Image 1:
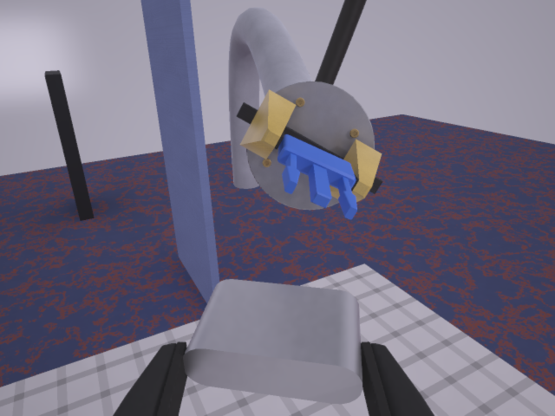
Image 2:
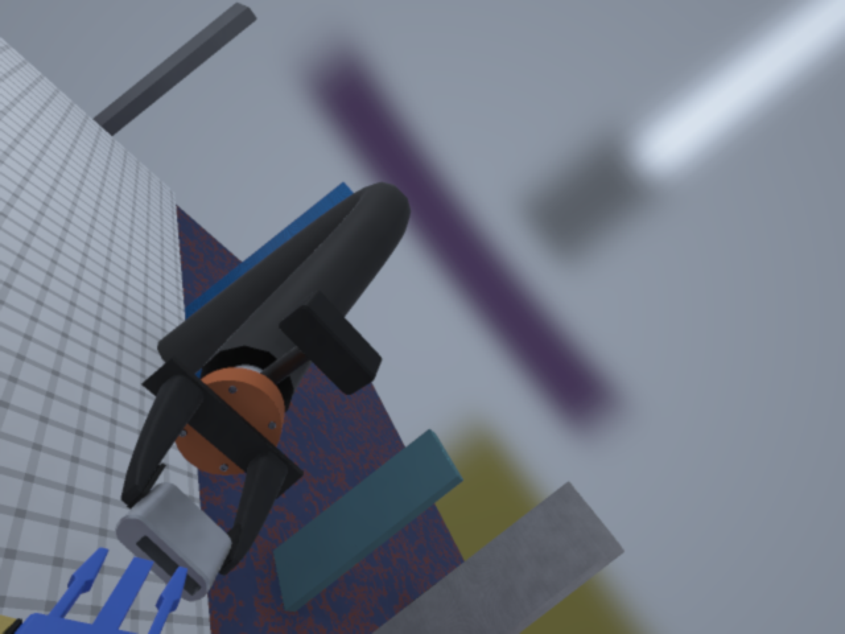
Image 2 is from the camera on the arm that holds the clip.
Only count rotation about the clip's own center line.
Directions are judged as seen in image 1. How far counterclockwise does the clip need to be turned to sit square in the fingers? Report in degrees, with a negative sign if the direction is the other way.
-3

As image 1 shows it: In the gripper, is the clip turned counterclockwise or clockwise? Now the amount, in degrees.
counterclockwise, 3°

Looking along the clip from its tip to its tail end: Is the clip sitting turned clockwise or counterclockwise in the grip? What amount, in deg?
counterclockwise, 3°

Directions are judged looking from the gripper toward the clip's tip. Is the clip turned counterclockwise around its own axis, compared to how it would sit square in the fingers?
no
